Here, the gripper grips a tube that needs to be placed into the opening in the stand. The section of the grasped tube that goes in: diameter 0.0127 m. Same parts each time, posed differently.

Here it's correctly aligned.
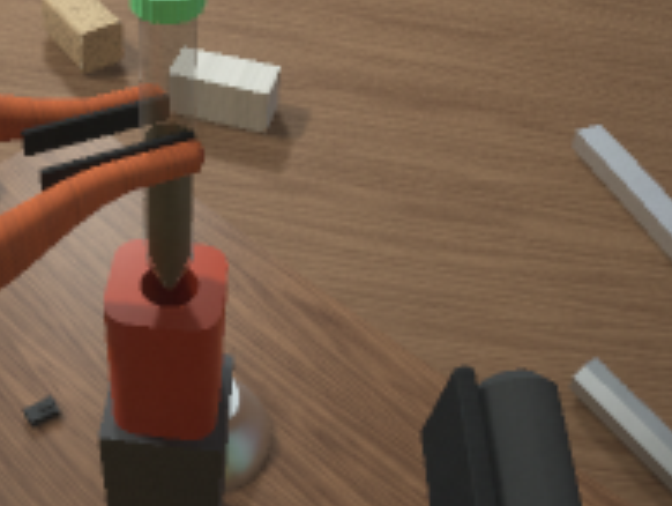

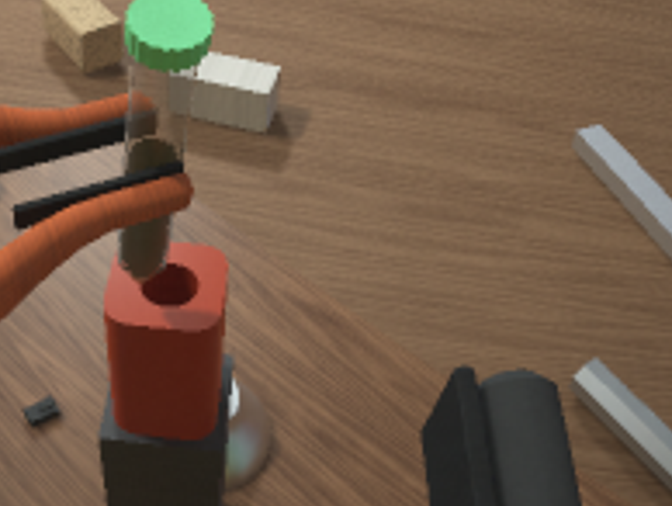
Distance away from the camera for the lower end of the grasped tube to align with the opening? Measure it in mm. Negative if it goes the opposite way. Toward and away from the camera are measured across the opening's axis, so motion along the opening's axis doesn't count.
6.5
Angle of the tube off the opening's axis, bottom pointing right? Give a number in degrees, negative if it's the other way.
-5
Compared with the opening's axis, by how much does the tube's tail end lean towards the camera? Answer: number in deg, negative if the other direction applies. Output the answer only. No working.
12
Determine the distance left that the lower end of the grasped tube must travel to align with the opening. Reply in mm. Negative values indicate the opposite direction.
-7.8

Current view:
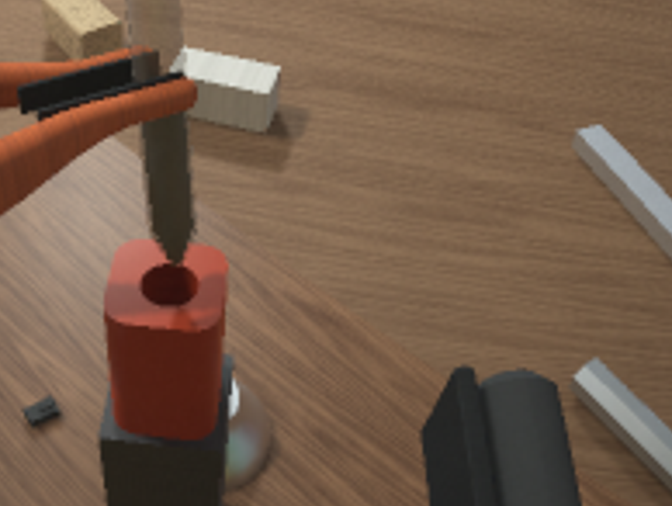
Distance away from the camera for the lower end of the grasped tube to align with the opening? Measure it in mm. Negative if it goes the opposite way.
-0.7
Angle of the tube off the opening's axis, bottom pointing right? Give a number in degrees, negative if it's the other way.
4
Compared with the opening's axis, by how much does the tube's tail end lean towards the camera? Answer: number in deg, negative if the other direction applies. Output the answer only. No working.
-11
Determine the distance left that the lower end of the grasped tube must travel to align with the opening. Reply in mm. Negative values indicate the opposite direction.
1.9

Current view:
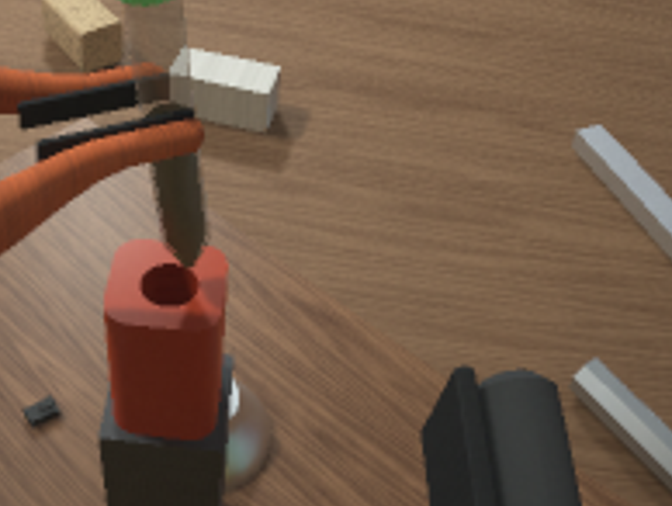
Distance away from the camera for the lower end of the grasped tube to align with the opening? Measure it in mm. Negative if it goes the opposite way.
-2.1
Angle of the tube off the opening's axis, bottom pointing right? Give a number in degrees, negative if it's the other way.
6
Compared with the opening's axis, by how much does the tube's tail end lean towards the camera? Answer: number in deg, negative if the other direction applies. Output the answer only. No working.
2
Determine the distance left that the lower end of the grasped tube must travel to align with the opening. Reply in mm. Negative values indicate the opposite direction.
5.5
